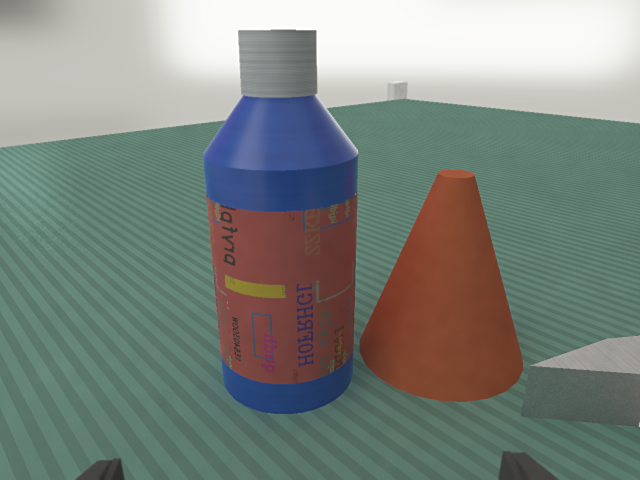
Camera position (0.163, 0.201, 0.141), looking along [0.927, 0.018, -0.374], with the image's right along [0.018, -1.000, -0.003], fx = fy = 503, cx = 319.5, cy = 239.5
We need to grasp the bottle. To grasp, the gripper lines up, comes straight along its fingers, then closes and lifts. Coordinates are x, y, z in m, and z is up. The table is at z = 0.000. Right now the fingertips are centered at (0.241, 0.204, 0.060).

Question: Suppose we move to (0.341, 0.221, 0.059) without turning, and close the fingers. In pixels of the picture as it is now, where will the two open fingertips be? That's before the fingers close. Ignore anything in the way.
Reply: (178, 265) and (375, 263)

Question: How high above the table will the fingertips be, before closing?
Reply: 0.059 m

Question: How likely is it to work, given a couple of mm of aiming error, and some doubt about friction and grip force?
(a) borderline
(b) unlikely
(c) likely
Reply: a

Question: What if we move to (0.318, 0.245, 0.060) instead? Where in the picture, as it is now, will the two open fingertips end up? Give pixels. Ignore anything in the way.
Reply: (93, 291) and (315, 289)
